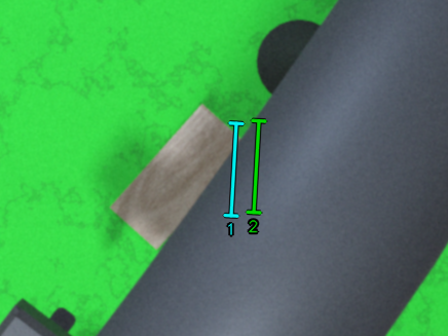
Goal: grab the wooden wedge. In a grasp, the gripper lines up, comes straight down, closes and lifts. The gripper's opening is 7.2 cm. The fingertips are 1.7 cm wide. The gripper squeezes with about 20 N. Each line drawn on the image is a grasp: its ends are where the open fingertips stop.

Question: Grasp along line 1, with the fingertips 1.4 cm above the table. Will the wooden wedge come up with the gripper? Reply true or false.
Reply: false
